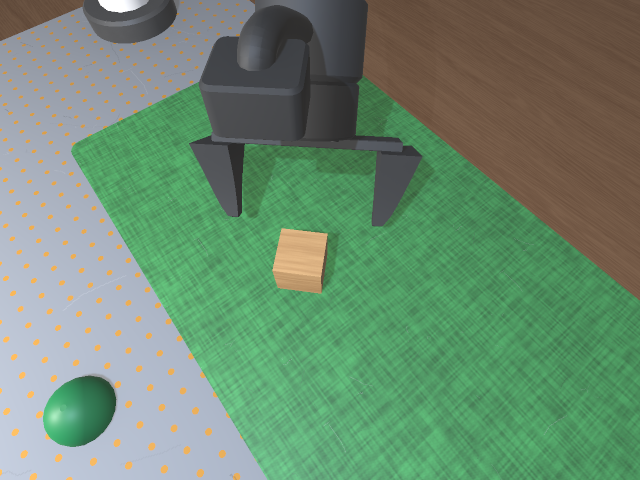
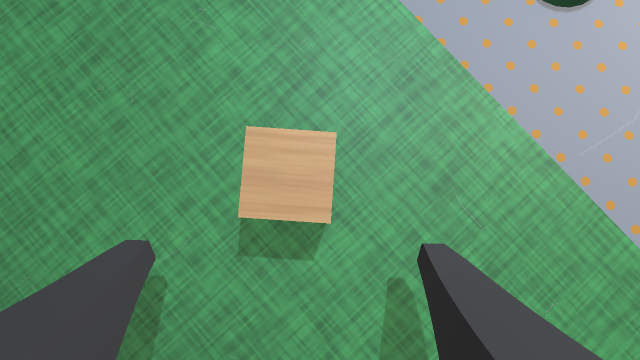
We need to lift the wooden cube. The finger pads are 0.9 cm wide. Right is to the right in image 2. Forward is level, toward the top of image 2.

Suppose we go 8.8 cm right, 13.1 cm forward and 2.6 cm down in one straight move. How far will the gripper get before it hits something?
About 5.5 cm
